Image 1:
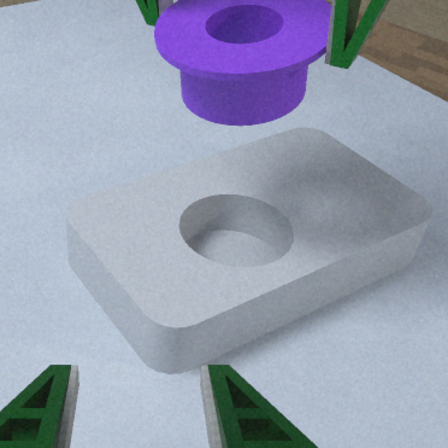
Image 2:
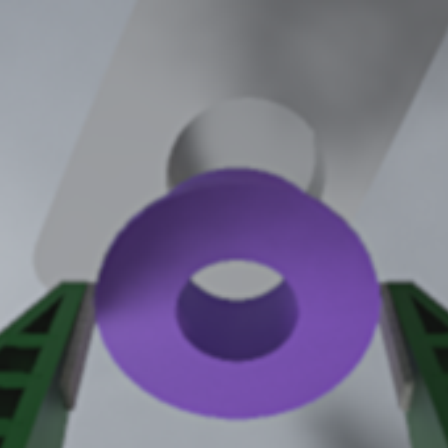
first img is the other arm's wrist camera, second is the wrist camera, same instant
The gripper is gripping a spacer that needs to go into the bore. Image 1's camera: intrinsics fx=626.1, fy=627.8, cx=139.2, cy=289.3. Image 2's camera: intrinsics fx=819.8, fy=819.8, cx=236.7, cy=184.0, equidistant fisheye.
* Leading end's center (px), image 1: (242, 88)
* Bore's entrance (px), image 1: (236, 228)
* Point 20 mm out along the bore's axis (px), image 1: (245, 177)
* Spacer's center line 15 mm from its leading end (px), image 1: (243, 38)
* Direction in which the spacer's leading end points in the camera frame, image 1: [0.11, 0.64, 0.76]
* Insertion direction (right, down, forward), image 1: [-0.04, 0.71, 0.70]
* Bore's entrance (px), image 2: (246, 177)
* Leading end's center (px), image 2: (237, 253)
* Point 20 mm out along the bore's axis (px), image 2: (253, 203)
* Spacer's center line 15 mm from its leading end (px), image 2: (237, 299)
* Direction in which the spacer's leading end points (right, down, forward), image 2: [0.00, -0.44, 0.90]
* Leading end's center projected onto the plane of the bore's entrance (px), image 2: (223, 179)
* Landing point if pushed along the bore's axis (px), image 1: (221, 222)
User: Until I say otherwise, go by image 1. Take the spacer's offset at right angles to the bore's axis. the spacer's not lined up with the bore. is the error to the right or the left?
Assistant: to the left
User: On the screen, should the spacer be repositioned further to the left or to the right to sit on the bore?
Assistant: It should be repositioned further to the right.
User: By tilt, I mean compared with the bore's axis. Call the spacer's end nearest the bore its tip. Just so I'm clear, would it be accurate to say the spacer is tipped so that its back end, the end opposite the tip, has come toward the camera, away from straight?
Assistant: Yes
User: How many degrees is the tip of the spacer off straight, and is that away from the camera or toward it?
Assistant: 7.1°, away from the camera
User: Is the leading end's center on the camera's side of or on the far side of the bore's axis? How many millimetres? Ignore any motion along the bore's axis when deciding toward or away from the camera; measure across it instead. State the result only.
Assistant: Far side, 2 mm
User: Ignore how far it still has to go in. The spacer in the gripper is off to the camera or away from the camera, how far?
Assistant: Away from the camera, 2 mm.
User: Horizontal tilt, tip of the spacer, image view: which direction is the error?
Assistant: Right
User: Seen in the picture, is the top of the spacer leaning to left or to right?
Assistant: left
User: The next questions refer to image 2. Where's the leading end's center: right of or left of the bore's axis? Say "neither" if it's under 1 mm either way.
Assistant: Left
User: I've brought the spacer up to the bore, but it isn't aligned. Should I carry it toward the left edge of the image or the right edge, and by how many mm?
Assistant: The right edge, 5 mm
